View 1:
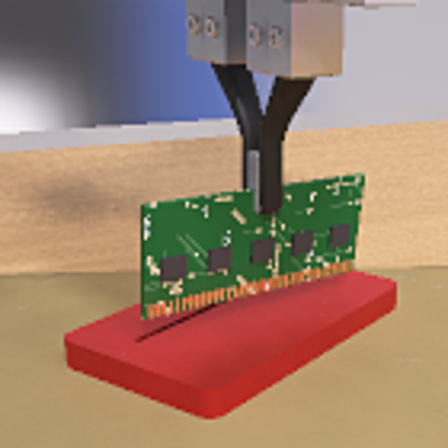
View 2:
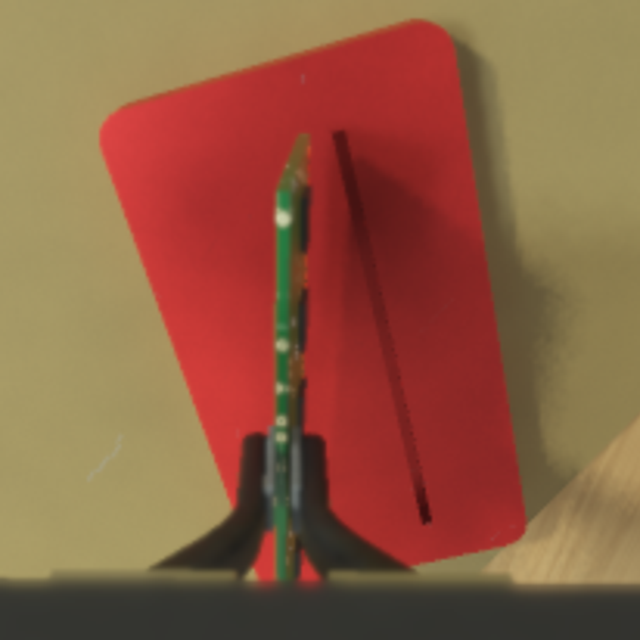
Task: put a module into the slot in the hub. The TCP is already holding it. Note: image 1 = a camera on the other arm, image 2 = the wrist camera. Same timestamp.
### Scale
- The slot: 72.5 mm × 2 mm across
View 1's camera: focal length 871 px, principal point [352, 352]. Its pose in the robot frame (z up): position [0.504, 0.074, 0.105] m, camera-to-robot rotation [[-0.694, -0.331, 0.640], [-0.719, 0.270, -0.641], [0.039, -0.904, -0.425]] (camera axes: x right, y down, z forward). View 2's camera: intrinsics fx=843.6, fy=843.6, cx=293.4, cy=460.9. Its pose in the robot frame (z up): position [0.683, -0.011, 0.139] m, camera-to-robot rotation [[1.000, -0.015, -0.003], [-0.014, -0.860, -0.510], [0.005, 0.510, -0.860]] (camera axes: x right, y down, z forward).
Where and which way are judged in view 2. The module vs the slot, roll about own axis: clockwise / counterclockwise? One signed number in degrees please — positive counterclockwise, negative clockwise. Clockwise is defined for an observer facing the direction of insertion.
-16
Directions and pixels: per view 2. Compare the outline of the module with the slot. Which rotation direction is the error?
Clockwise
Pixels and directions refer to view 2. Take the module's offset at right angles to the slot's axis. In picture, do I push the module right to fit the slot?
Yes
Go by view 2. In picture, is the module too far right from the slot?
No
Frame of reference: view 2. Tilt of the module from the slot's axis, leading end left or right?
right
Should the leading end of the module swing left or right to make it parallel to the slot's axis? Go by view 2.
left
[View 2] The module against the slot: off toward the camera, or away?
toward the camera
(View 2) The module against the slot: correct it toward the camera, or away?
away
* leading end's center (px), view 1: [256, 292]
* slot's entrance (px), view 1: [225, 299]
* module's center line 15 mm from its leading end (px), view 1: [260, 242]
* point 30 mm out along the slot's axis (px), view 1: [223, 200]
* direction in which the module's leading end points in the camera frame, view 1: [-0.12, 0.88, 0.46]
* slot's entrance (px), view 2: [388, 352]
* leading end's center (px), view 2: [299, 369]
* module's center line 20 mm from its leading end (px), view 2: [288, 431]
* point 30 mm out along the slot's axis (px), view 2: [410, 439]
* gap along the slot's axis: 7.0 mm
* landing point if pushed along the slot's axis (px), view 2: [299, 352]
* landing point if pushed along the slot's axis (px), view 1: [256, 315]
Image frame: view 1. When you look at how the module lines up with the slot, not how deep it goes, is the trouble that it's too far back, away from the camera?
No
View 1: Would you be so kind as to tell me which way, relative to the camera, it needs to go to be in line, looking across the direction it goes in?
Away from the camera
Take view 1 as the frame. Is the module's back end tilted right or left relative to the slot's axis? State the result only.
right
